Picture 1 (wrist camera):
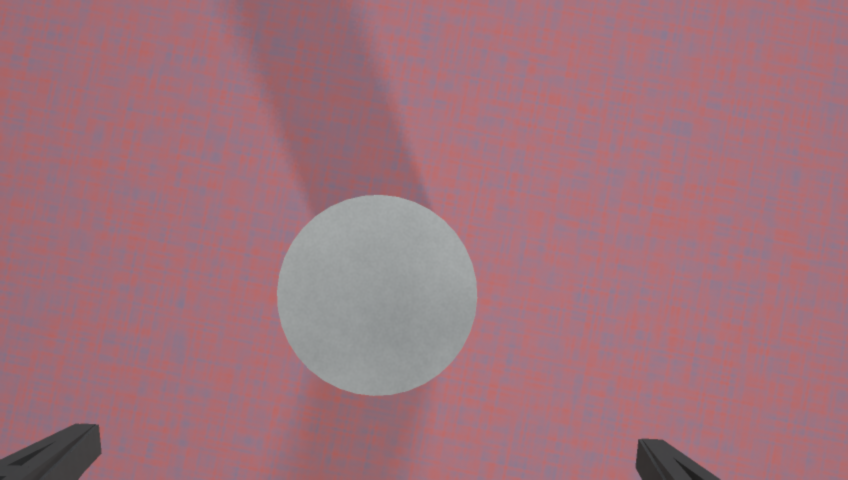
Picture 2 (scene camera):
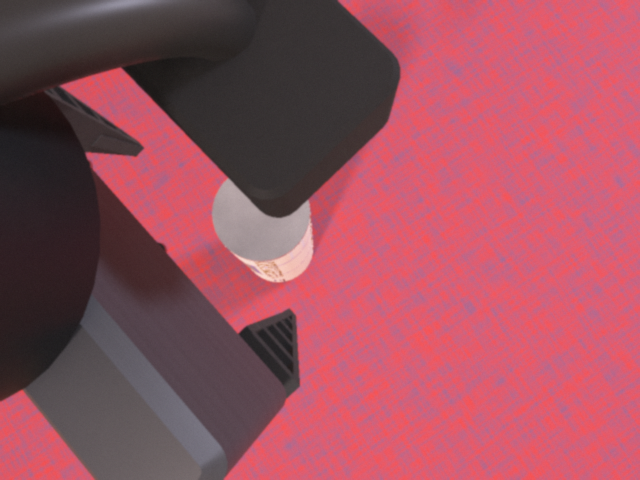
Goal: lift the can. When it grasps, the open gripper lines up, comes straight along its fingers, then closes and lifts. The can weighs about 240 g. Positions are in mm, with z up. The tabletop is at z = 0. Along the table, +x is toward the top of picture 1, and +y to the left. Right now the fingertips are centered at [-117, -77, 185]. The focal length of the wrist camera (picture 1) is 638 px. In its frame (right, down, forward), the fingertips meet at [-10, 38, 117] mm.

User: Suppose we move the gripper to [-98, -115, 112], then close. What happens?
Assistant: A finger hits the can on the way in.
